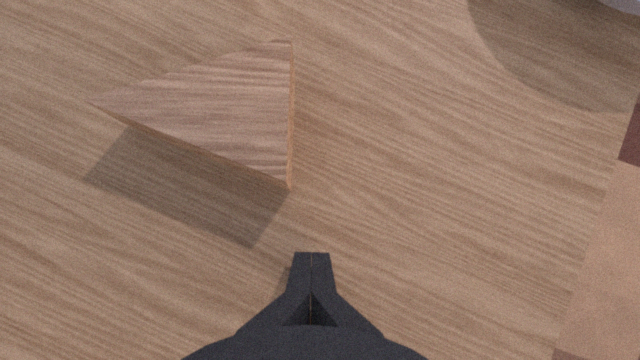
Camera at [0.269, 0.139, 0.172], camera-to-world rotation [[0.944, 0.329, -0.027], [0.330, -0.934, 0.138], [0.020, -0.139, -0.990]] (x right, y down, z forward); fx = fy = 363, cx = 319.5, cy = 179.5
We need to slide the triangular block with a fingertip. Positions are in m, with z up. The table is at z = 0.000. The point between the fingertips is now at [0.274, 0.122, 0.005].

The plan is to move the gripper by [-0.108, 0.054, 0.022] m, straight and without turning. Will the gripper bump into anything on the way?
Yes.

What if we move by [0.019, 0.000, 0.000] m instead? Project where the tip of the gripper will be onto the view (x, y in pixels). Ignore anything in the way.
[352, 285]

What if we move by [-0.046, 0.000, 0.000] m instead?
[215, 237]
